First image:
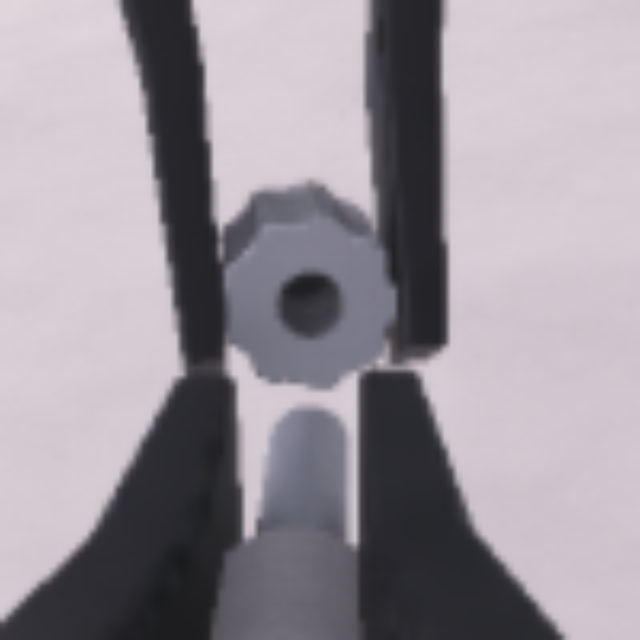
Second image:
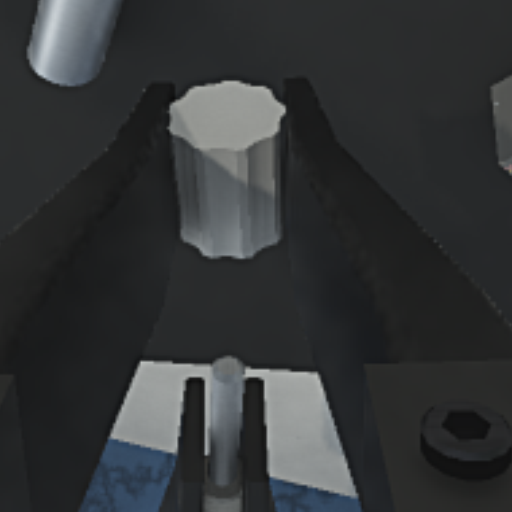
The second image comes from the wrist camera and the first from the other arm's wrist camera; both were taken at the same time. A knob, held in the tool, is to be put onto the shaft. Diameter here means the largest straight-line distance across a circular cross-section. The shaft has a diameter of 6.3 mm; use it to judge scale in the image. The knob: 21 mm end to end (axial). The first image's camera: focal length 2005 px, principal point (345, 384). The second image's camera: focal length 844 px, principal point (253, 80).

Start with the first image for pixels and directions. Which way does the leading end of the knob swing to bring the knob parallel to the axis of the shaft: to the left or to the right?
Left
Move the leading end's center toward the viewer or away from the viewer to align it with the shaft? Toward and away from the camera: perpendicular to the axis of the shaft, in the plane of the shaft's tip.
Away
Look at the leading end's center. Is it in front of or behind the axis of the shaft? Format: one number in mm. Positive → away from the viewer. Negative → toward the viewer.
-2
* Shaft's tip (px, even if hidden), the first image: (309, 440)
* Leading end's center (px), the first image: (310, 305)
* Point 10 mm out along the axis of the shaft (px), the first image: (312, 404)
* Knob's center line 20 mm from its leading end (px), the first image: (298, 263)
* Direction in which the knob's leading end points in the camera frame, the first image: [0.08, 0.26, -0.96]
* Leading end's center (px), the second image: (232, 220)
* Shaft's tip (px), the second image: (228, 366)
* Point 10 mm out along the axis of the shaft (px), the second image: (230, 331)
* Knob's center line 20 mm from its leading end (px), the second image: (226, 120)
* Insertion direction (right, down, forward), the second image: [-0.05, 0.83, 0.56]
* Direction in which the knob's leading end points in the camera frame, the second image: [0.03, 0.83, 0.56]
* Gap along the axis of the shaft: 39 mm
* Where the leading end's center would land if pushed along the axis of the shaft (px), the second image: (224, 373)
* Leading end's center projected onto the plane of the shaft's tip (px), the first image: (299, 419)
